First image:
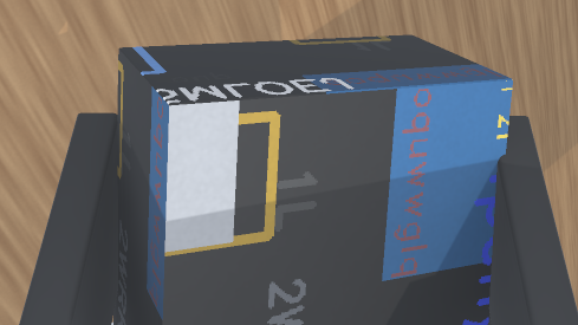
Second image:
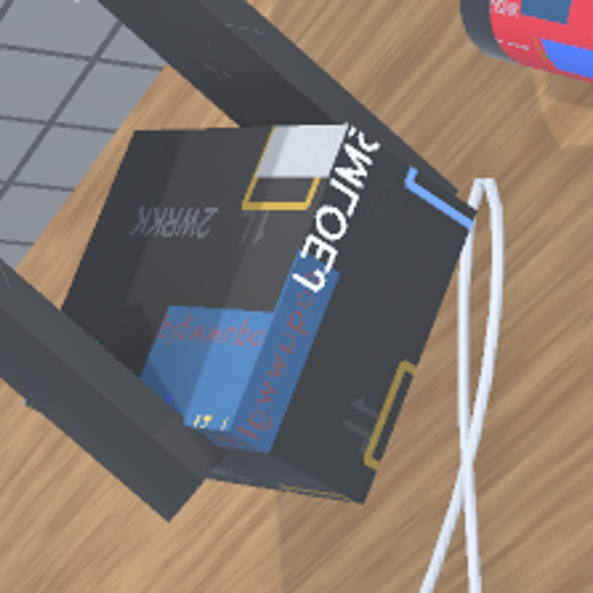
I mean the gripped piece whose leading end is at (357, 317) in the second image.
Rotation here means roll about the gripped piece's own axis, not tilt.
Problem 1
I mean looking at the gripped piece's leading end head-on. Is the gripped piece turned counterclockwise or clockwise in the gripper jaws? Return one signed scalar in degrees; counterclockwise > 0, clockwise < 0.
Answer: 24
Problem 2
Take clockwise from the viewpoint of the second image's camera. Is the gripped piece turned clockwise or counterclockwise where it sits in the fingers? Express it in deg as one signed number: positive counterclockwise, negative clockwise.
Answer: 24
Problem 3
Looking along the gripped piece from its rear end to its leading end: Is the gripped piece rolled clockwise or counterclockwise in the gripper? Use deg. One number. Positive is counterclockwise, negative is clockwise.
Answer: -24
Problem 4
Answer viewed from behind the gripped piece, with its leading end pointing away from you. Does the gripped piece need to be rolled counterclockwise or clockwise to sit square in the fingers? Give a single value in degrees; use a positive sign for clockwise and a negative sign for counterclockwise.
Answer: -24
